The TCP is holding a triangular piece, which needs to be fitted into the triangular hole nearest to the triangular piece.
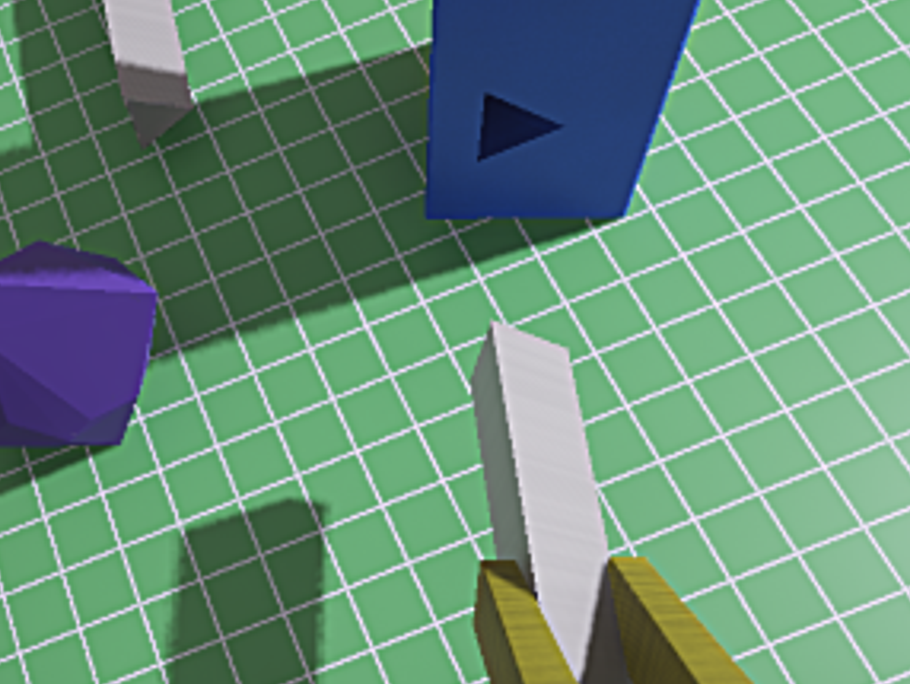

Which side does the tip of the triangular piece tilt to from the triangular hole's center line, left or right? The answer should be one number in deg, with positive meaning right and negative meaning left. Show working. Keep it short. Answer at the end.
Tip at (508, 348)
50 mm back along its center line: (552, 603)
If it were straight, that would be at (501, 611)
The difference has a component of 50.3 px right
At about 6.31 px/mm, that's 50.3 / 6.31 = 8.0 mm
Its rear end leans asin(8.0 / 50) = 9° that way, so its tip points left
So: -9
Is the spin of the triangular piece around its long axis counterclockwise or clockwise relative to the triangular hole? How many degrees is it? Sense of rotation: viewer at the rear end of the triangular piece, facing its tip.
8 degrees clockwise
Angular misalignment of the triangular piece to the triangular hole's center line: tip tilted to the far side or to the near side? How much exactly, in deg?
4 degrees to the far side
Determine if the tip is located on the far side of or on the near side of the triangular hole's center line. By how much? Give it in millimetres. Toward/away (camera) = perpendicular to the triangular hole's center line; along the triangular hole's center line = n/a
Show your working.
Tip at (508, 348), triangular hole at (508, 128)
Gap along the axis ≈ 55.1 mm
Pushed straight in, it lands at (514, 108)
Its miss has a component of 19.1 px to the near side
Scale that way ≈ 3.67 px/mm
Offset = 19.1 / 3.67 = 5.2 mm
So: 5.2 mm to the near side
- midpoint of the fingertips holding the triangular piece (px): (557, 592)
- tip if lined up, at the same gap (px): (502, 363)
